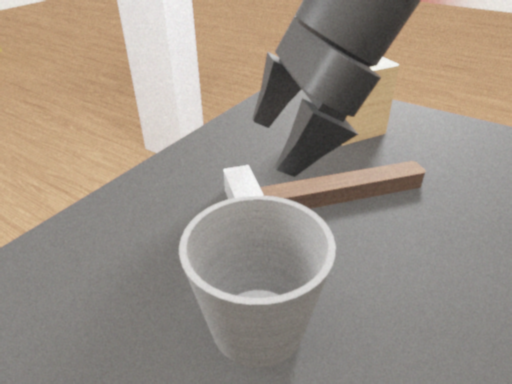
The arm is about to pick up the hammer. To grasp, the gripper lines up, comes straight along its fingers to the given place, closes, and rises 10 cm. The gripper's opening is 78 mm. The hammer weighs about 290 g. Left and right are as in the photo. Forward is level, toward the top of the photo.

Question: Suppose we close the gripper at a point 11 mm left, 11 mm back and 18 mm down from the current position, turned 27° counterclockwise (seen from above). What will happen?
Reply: The fingers miss it, and close on air.
